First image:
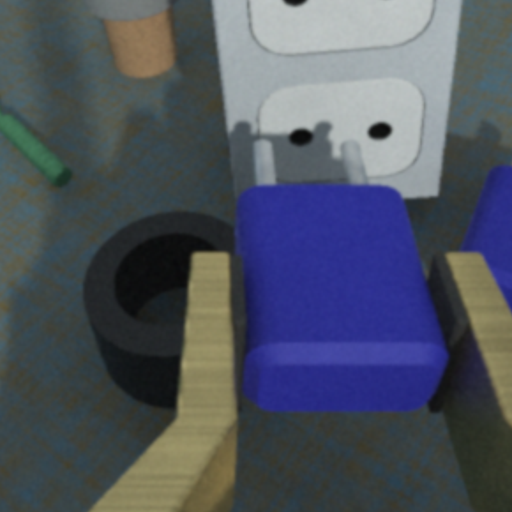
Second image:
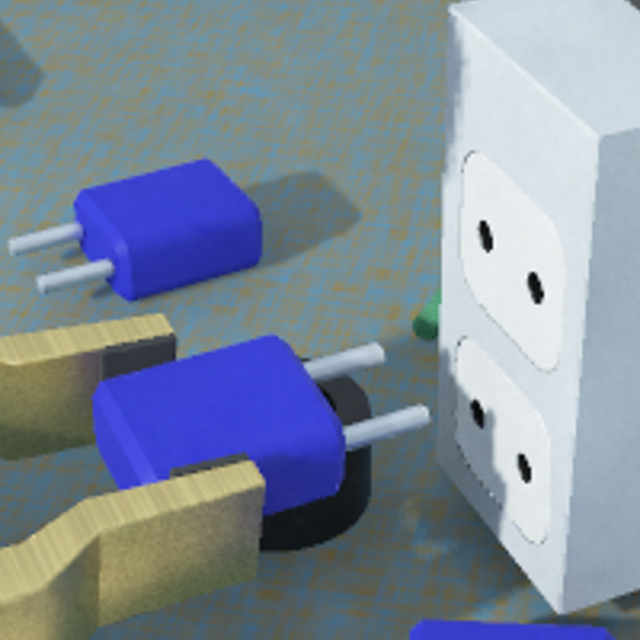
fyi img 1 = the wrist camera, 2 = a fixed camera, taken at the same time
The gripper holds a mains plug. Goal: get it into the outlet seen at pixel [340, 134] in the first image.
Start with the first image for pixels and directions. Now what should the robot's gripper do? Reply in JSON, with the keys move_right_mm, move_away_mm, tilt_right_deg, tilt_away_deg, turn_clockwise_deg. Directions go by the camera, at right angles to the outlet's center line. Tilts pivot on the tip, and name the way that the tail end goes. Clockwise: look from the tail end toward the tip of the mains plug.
{"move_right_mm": 8.2, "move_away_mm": 13.1, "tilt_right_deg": -1, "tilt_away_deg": -1, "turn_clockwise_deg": -7}
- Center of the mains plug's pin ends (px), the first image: (305, 145)
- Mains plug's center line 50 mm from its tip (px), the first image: (339, 353)
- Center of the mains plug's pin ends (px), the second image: (403, 383)
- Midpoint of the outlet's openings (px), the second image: (500, 440)
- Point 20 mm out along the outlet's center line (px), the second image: (406, 467)
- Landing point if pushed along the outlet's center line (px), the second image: (479, 362)
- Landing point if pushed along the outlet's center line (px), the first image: (298, 99)
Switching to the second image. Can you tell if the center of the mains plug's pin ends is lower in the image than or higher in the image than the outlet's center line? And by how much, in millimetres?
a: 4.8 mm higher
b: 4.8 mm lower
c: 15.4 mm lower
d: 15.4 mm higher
d
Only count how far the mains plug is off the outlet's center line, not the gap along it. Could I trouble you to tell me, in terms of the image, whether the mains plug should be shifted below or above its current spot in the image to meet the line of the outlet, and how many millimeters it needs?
Below, 15.4 mm
